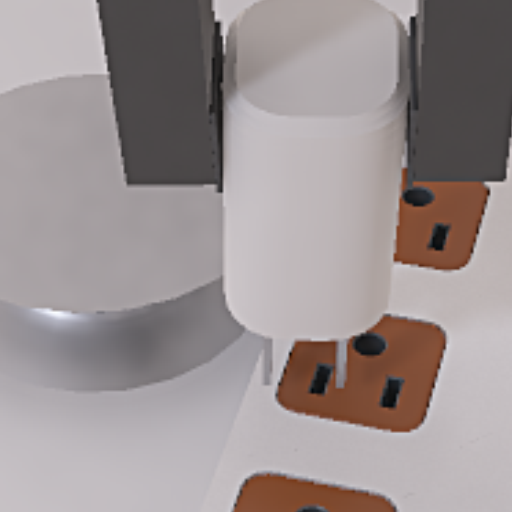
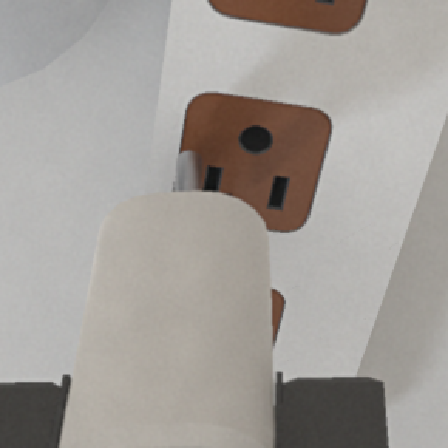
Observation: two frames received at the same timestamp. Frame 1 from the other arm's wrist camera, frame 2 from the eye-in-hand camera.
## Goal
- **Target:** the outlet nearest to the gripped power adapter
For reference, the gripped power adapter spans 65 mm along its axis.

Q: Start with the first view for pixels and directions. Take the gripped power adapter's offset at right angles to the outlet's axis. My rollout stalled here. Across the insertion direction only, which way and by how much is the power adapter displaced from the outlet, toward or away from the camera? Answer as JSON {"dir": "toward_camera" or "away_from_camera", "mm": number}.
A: {"dir": "toward_camera", "mm": 1.4}
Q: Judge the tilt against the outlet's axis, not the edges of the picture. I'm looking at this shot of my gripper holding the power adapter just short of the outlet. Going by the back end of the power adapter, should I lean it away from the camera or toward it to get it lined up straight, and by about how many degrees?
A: Away from the camera, 4°
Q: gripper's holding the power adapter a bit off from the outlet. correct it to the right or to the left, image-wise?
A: to the right
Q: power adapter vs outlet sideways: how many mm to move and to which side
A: 10.5 mm, right
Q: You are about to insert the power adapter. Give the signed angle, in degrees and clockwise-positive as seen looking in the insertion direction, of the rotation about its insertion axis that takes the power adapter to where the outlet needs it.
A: +13°
